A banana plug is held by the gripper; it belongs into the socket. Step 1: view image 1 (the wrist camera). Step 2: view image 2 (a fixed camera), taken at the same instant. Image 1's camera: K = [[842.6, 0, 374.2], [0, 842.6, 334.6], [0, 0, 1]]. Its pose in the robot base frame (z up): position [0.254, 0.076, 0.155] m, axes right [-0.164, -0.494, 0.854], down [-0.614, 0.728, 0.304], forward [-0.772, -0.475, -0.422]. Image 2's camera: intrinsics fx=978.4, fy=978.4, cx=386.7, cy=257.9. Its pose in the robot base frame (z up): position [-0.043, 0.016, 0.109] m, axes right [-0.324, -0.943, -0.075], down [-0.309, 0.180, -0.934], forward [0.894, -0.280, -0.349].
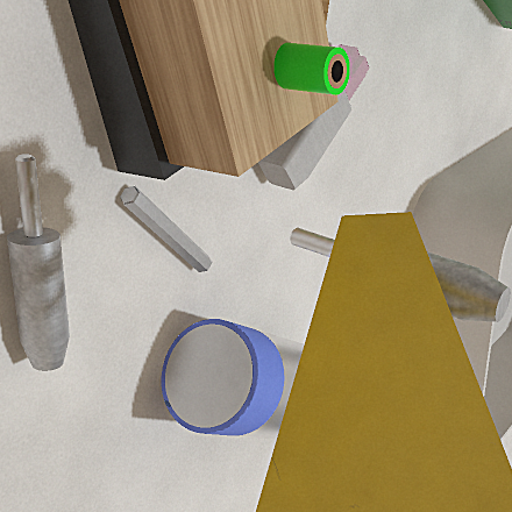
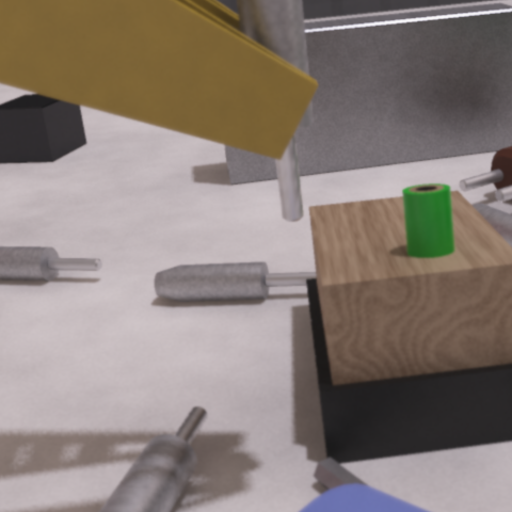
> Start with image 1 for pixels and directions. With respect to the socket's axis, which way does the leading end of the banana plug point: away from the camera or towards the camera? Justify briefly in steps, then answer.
Leading end at (293, 235)
50 mm back along its center line: (500, 304)
If it were straight, that would be at (500, 282)
The difference has a component of 6.1 px away from the camera
At about 1.96 px/mm, that's 6.1 / 1.96 = 3.1 mm
Its back end leans asin(3.1 / 50) = 4° that way, so its leading end points towards the camera
=> Towards
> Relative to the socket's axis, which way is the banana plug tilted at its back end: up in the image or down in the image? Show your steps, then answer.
Leading end at (293, 235)
50 mm back along its center line: (500, 304)
If it were straight, that would be at (500, 282)
The difference has a component of 22.9 px down in the image
At about 5.1 px/mm, that's 22.9 / 5.1 = 4.5 mm
Its back end leans asin(4.5 / 50) = 5° that way, so its leading end points up in the image
=> Down
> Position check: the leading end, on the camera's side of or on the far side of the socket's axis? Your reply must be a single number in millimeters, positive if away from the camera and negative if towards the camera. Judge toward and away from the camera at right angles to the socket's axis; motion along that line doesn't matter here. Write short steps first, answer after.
Image 1: leading end at (293, 235), socket at (337, 71)
Image 2: leading end at (293, 219), socket at (426, 188)
Let g be the gap along the axis, d the offset away from image 1's camera, and s the offset downward in image 1
s ≈ 37.0 mm
In image 1 it looks -6.5 mm out along the axis: 0.83 g + 0.56 d - 0.06 s = -6.5
In image 2 it looks -24.9 mm across the axis (right is positive): 0.92 d - 0.4 s = -24.9
Solving: g = 2.3 mm, d = -11.0 mm
=> -11.0
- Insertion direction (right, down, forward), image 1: [-0.85, -0.24, 0.48]
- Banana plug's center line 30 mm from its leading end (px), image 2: (275, 56)
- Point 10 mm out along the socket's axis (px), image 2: (422, 142)
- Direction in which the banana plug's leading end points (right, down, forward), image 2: [0.07, 0.93, 0.37]
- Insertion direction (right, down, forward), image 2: [0.09, 0.96, 0.27]
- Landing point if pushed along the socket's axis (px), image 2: (294, 231)
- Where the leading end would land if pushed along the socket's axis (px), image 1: (285, 233)
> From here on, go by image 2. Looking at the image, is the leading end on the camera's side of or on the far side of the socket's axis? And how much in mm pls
Camera's side, 27.8 mm
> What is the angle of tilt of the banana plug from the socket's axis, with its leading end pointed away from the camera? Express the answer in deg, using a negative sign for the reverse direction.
+6
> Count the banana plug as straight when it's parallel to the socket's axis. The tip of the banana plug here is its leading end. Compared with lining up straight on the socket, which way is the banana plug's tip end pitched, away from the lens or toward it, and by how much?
Away from the lens, 6°
